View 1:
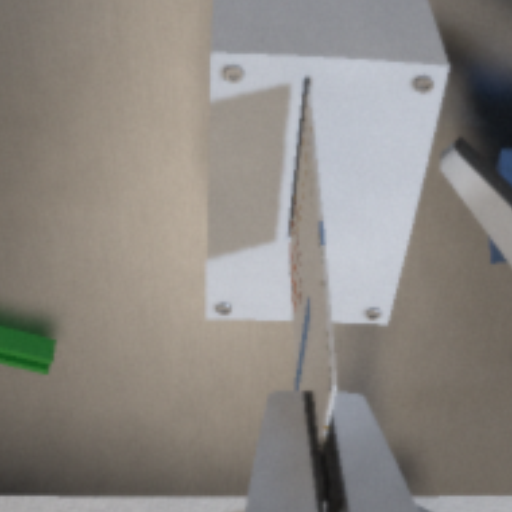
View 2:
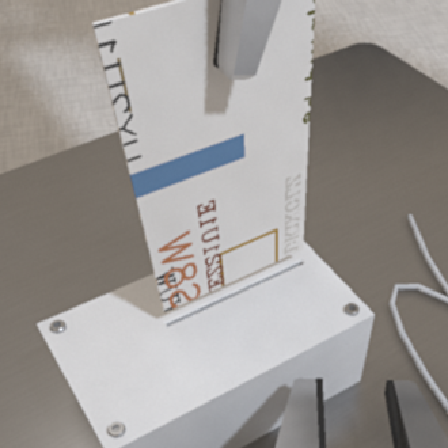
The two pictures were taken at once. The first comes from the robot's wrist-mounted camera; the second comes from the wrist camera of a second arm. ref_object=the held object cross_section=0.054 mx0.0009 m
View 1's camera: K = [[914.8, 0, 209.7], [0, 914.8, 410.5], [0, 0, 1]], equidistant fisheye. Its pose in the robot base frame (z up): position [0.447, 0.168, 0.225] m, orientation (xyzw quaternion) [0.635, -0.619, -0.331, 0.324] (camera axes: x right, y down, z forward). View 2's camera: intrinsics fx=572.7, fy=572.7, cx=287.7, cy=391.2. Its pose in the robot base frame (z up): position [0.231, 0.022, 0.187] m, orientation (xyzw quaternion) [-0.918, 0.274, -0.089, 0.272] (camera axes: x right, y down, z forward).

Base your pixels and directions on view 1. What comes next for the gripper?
It's lined up and straight, so slide it straight in.
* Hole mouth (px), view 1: (298, 164)
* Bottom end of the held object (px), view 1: (299, 178)
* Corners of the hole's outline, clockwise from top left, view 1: (303, 81), (309, 81), (292, 236), (287, 235)
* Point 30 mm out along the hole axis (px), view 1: (303, 244)
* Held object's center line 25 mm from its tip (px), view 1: (304, 247)
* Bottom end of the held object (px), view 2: (236, 279)
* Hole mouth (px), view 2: (237, 291)
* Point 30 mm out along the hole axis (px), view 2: (231, 222)
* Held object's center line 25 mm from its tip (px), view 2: (231, 220)
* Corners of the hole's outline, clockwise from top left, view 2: (167, 321), (299, 261), (301, 263), (169, 324)
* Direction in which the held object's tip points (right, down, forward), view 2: [-0.02, 0.55, 0.84]
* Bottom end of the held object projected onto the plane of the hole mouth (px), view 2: (237, 291)
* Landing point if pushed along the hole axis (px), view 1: (298, 164)

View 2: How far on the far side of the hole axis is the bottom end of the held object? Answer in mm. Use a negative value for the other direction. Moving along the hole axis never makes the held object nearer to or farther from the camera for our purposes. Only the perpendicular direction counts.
0.0
